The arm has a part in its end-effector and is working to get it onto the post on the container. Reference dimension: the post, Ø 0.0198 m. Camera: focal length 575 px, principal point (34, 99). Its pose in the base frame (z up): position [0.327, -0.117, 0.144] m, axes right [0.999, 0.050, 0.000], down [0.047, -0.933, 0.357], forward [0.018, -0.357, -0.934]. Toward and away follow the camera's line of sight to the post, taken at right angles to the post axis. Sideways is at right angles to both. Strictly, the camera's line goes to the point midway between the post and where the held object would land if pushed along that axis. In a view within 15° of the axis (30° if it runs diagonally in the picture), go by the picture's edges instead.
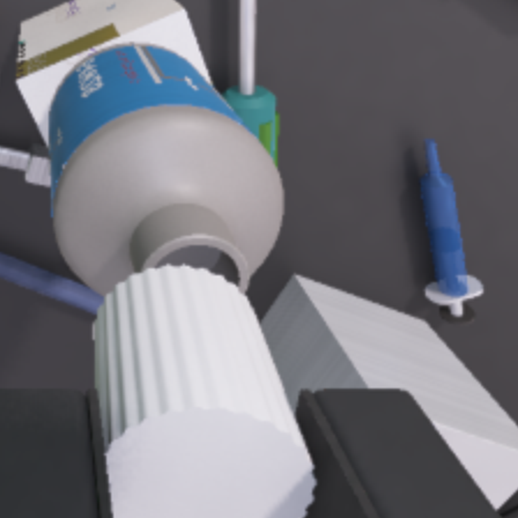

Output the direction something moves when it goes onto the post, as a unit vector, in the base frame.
[0.00, 0.00, -1.00]
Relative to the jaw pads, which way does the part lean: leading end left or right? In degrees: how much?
right, 5 deg
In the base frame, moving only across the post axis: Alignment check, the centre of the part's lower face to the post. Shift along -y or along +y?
+y
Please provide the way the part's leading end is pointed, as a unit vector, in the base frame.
[0.08, 0.01, -1.00]
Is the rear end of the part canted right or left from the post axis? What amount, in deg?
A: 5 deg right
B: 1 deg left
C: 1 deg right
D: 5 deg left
D
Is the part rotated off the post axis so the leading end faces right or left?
right
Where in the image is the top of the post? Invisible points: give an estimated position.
(194, 283)
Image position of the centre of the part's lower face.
(173, 331)
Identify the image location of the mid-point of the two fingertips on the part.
(192, 431)
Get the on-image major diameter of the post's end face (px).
112 px
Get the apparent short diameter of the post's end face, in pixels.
89 px
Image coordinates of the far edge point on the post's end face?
(208, 324)
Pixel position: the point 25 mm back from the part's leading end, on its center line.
(201, 476)
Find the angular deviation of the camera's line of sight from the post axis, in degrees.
41 deg
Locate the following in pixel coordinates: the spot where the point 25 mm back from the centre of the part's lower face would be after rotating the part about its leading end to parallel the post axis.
(218, 477)
